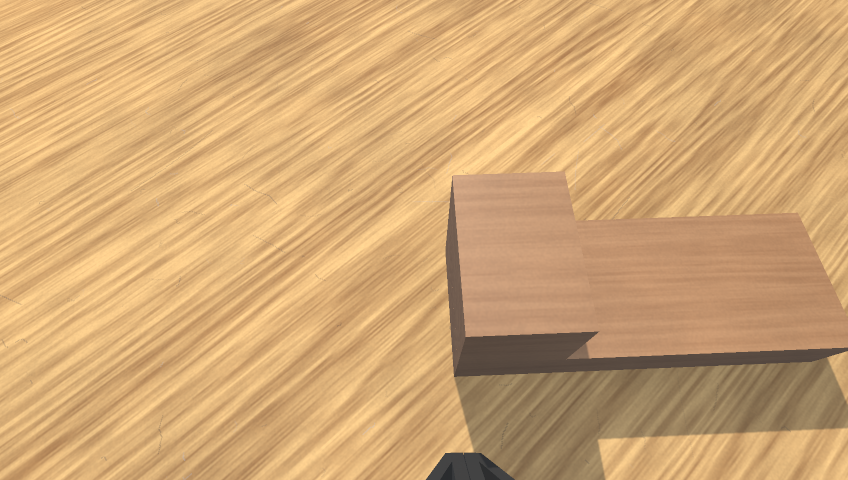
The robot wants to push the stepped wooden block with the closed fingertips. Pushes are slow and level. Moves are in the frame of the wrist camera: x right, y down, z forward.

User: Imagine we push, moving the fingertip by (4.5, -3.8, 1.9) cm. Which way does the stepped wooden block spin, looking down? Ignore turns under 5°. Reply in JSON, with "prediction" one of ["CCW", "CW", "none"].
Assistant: {"prediction": "none"}

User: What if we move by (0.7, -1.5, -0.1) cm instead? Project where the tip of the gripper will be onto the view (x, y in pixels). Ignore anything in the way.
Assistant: (489, 410)
